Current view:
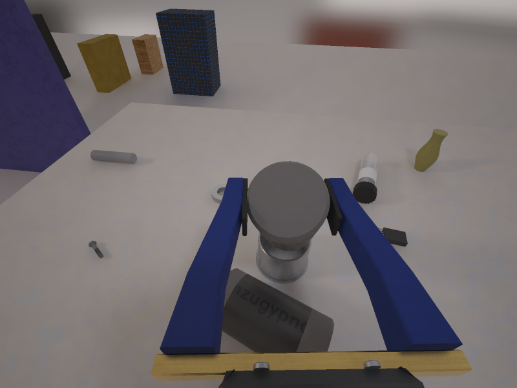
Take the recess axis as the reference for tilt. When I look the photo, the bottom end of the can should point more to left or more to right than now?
left
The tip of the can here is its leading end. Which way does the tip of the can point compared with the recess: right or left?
Right
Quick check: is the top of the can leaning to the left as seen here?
Yes.
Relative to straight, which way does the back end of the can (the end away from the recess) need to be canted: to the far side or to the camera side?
Far side
